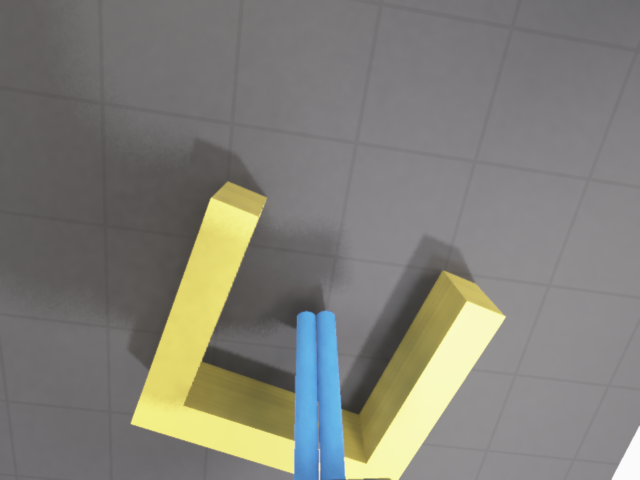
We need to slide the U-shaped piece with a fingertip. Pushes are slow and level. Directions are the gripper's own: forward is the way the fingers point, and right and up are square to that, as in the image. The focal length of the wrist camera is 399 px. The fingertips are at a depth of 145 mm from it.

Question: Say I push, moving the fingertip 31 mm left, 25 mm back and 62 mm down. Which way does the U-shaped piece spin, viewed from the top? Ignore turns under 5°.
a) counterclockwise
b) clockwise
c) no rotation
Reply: c

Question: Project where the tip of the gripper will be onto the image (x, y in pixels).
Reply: (244, 468)

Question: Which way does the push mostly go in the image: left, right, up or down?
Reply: down

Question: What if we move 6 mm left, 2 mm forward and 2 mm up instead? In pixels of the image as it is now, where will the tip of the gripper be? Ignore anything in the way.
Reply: (298, 318)

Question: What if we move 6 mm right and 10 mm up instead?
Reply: (333, 310)
